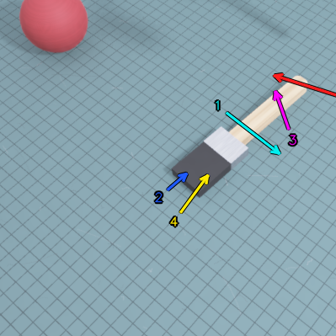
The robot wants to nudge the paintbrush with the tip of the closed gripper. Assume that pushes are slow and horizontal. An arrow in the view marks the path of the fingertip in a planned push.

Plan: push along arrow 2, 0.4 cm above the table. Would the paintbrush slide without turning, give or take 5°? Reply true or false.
true
